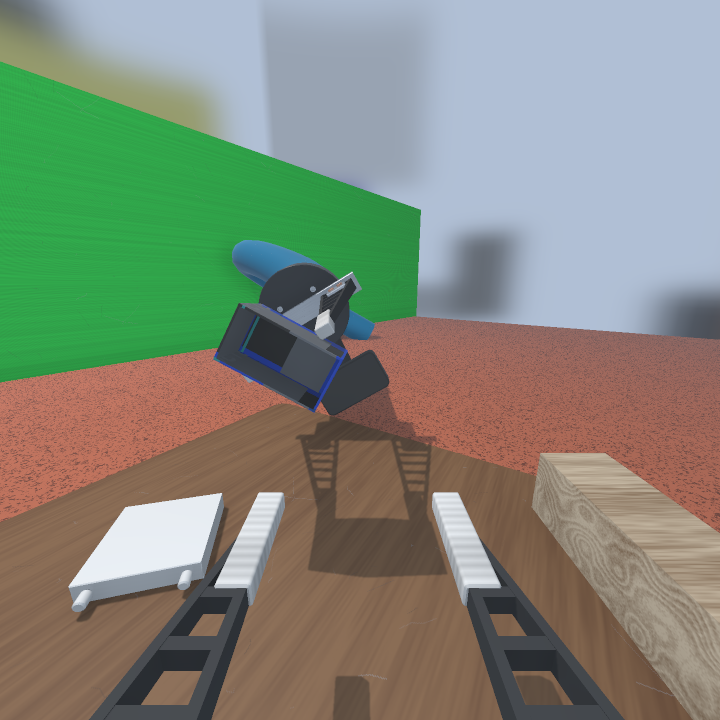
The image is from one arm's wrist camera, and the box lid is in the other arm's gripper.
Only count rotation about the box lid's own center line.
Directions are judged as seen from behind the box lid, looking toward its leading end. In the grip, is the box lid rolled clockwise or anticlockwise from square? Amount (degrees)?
clockwise, 31°
